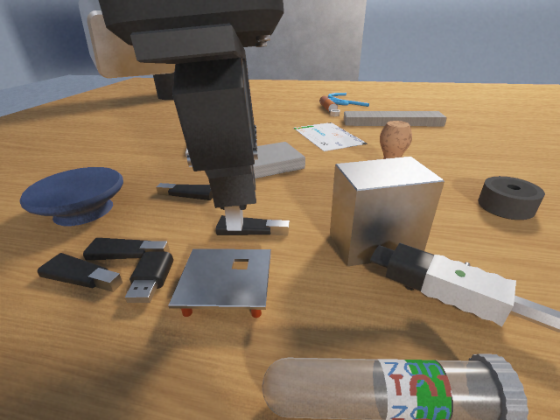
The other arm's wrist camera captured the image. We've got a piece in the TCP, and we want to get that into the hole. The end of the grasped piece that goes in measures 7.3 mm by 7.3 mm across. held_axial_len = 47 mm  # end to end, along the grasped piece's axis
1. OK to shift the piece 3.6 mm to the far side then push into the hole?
No. That move goes the wrong way. Shift the piece 3.6 mm to the near side. Then slide it straight in.

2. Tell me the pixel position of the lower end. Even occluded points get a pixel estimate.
(235, 226)

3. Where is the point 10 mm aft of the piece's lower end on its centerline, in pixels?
(233, 210)

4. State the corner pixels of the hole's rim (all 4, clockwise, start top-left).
(233, 258), (248, 258), (246, 269), (231, 269)

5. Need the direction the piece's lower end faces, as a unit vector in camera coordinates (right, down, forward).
[0.00, 0.84, 0.55]

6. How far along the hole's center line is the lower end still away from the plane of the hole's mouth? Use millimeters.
22.2 mm

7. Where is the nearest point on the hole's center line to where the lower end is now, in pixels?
(236, 230)

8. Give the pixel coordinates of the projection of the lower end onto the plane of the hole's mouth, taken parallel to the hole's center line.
(239, 259)

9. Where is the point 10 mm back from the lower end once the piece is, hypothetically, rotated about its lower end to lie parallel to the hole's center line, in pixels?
(233, 209)

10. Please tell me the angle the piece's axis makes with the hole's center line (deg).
2

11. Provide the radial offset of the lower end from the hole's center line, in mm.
3.6
